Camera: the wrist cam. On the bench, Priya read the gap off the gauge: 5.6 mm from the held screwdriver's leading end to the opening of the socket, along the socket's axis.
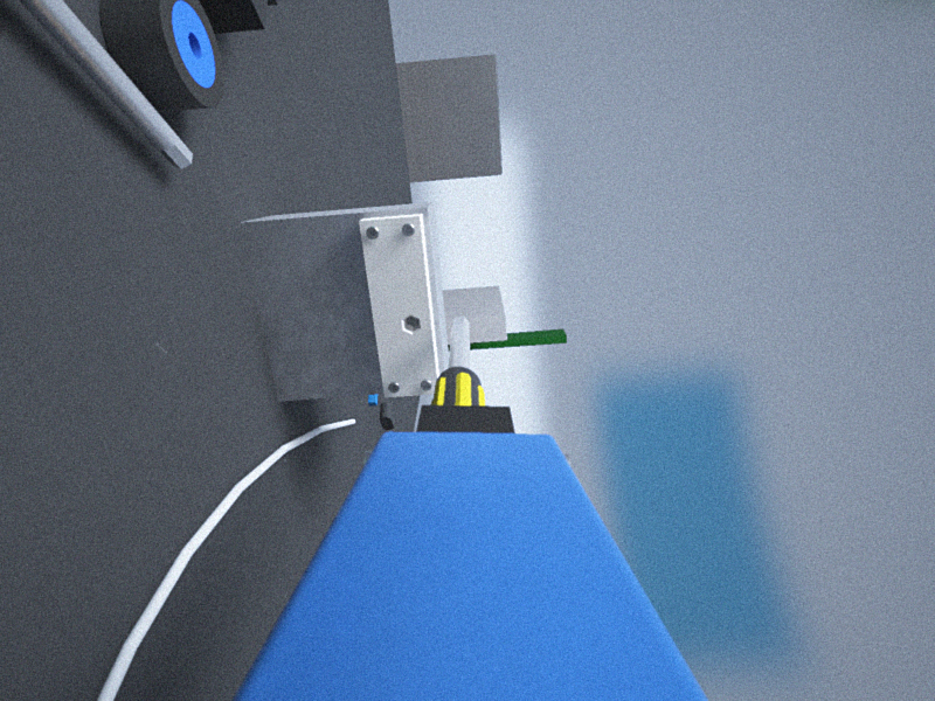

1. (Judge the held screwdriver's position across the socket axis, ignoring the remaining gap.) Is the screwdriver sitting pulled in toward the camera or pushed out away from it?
Pulled in toward the camera, 7 mm.
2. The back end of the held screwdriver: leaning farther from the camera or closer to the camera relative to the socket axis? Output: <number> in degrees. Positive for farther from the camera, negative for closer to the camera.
1
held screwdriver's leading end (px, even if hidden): (460, 323)
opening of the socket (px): (411, 324)
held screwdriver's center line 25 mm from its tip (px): (460, 341)
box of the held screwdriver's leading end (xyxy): [453, 316, 467, 329]
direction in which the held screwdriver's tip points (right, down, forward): [0.00, -0.35, 0.94]
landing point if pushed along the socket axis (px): (460, 319)
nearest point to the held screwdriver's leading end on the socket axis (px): (409, 327)
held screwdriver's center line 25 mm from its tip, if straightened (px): (459, 340)
